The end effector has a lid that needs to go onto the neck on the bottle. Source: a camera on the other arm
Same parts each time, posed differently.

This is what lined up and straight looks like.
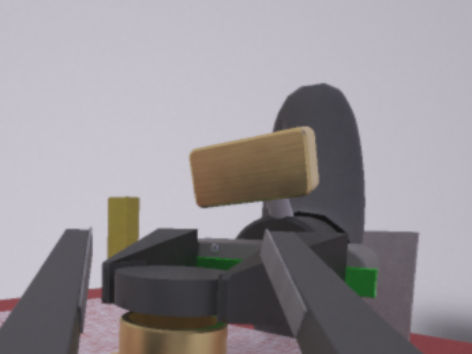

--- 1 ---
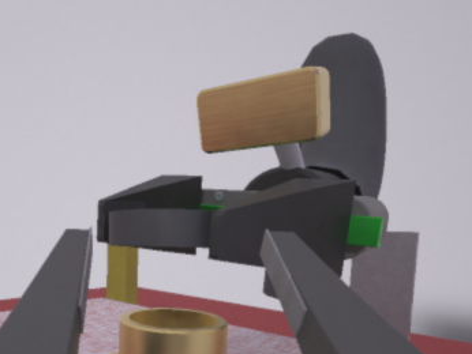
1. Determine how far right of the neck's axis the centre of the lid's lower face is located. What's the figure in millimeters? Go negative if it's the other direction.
-2.7

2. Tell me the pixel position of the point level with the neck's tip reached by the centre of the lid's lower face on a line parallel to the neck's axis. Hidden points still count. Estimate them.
[166, 317]

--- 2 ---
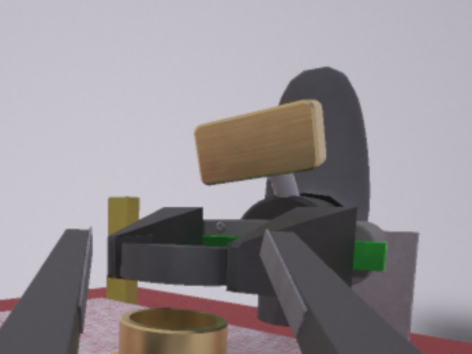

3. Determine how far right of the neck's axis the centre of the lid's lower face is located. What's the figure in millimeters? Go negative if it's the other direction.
2.5

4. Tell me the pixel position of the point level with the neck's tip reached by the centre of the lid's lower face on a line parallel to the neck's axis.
[178, 319]

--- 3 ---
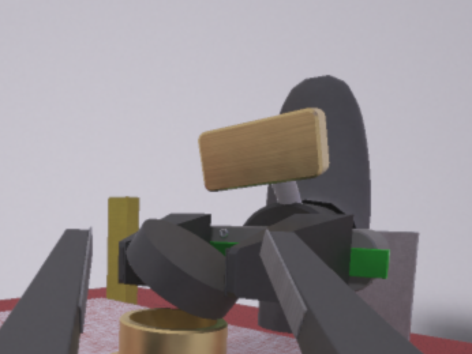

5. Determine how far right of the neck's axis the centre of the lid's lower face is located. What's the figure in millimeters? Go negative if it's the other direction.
1.1

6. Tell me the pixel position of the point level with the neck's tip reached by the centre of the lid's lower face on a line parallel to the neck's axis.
[175, 317]

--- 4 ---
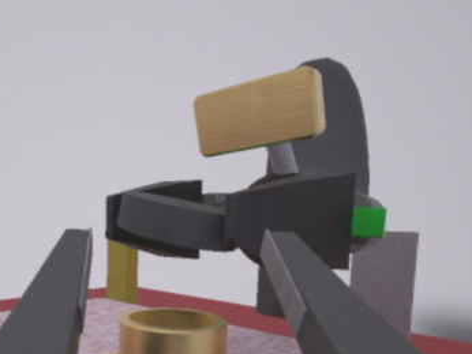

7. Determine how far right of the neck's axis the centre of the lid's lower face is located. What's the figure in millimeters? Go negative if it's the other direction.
0.0

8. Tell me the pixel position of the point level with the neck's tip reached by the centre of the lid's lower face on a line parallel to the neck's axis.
[172, 318]

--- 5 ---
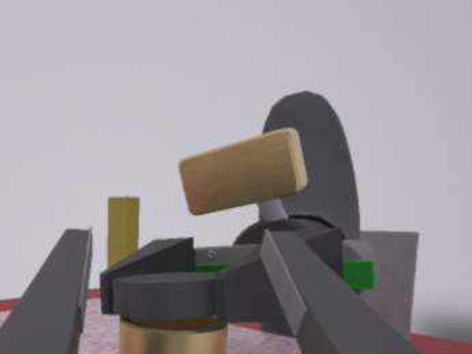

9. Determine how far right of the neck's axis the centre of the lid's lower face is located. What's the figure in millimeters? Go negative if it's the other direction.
0.0

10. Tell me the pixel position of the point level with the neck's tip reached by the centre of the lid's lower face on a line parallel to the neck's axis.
[172, 318]

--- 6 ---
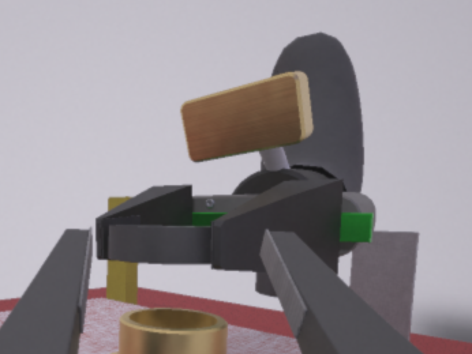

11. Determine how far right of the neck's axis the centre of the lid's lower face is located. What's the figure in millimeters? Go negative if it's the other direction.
-3.1

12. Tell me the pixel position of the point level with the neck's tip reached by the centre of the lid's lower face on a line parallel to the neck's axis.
[165, 316]
